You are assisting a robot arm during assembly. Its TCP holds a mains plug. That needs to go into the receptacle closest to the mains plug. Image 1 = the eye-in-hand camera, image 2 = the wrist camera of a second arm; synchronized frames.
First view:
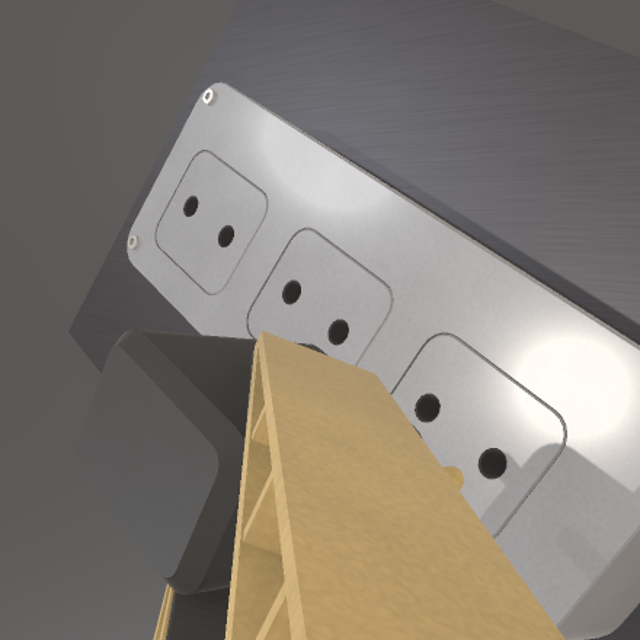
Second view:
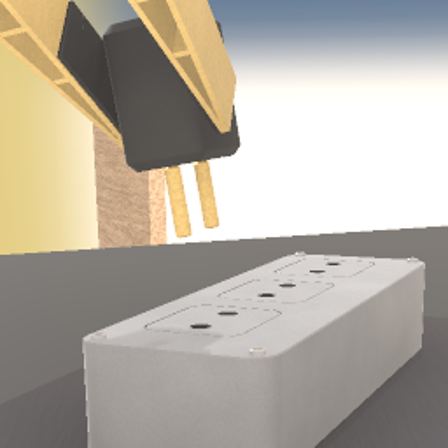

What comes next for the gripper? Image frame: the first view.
Tilt the mains plug's tail end 9° toward the top of the picture and 3° to the near side, pivoting on its tip. Move the mains plug 3.9 mm toward the top of the picture and 7.8 mm to the far side. Then slide it straight in.
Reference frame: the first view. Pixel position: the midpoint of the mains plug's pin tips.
[415, 446]
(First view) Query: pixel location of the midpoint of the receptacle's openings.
[458, 434]
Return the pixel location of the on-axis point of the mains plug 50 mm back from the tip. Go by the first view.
[179, 456]
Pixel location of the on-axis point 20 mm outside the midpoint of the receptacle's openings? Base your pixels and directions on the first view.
[404, 421]
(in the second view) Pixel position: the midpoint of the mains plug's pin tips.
[198, 232]
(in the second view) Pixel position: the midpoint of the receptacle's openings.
[214, 319]
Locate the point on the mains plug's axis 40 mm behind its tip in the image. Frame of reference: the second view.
[172, 83]
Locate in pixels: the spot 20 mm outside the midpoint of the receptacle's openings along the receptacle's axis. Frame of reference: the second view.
[213, 251]
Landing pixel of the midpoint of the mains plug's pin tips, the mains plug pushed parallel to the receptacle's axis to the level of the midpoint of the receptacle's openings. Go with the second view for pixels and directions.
[200, 325]
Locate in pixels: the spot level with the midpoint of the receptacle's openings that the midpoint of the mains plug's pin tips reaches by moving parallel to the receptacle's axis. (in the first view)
[488, 462]
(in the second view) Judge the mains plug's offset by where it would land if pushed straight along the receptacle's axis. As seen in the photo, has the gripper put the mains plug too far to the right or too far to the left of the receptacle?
It has put it too far to the left.
